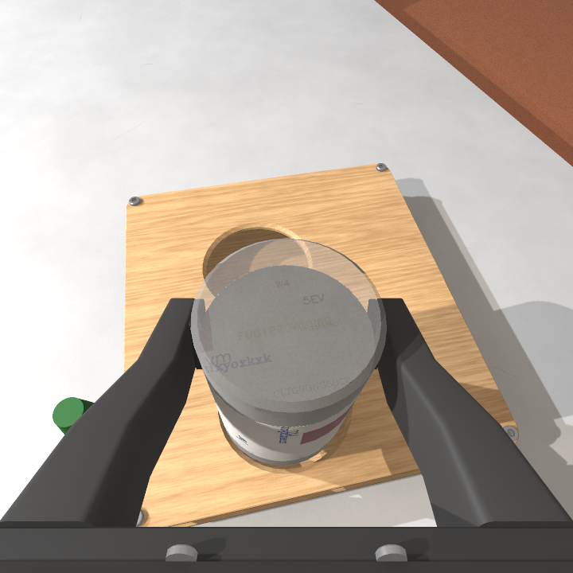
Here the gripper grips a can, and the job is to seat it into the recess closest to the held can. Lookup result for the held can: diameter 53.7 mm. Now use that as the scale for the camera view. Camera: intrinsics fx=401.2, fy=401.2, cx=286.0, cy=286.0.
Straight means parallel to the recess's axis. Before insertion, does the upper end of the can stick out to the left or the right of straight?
right
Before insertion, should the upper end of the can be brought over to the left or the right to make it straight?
left
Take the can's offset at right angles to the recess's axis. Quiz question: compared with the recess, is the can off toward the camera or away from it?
Toward it
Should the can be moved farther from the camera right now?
Yes
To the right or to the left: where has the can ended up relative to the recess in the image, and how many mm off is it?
To the left, 1.6 mm
